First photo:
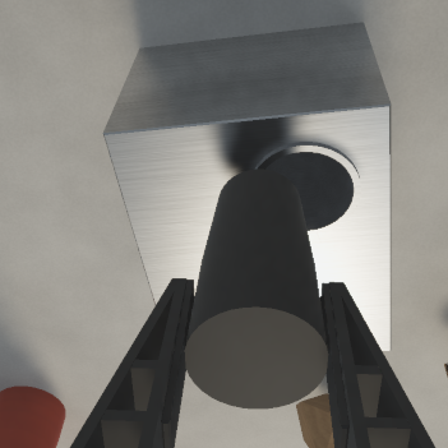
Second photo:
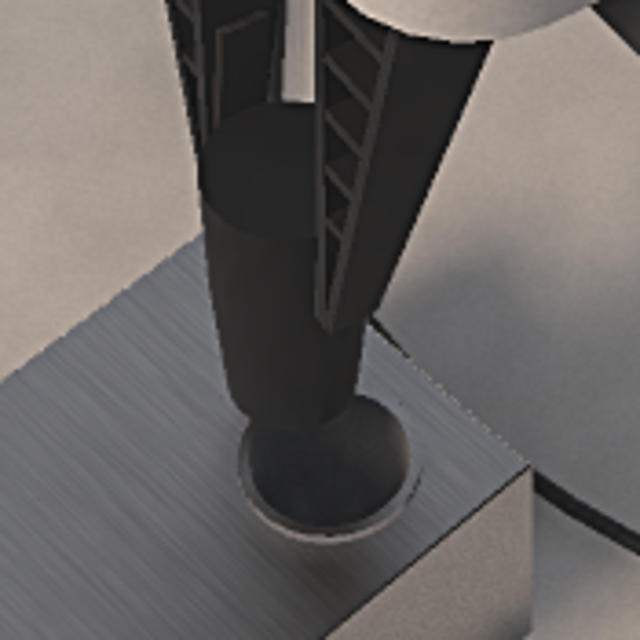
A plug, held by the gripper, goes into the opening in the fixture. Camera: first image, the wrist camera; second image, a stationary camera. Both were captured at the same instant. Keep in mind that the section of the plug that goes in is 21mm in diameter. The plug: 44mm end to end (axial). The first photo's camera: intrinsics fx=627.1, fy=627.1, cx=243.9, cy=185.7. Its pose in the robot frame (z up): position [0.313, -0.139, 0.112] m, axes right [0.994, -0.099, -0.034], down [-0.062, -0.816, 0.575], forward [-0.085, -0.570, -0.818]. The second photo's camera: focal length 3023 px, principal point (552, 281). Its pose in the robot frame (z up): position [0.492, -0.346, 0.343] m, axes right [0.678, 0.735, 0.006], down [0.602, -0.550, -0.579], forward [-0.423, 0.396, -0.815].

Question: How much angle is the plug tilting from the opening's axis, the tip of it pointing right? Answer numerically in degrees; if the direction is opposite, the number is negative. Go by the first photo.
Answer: 0
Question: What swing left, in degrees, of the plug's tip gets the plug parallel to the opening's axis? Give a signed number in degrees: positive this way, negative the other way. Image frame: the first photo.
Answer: 0
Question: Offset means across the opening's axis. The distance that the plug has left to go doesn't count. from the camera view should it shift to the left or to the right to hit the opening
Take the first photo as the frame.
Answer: to the right
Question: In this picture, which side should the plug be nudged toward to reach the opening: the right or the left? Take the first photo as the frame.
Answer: It should be nudged toward the right.
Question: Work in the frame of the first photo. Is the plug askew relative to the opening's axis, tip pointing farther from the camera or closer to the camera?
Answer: Farther
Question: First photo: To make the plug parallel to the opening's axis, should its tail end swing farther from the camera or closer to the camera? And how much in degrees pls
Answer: 3 degrees farther
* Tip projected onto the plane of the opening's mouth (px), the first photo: (259, 187)
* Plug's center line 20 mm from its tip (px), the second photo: (290, 286)
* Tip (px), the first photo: (259, 204)
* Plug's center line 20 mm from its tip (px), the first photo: (258, 264)
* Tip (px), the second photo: (292, 376)
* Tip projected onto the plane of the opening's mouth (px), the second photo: (295, 402)
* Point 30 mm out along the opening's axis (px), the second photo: (317, 330)
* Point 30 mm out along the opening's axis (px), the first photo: (312, 288)
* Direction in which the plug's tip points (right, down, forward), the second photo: [-0.06, 0.61, 0.79]
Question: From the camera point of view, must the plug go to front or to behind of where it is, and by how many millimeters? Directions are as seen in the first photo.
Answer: To behind, 1.8 mm
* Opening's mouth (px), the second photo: (329, 457)
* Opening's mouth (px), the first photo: (304, 193)
